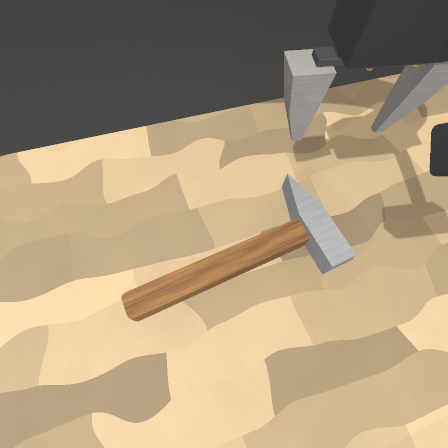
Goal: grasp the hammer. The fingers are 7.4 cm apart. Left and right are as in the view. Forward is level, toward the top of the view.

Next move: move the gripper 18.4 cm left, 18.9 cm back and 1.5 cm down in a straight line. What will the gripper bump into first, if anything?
Nothing
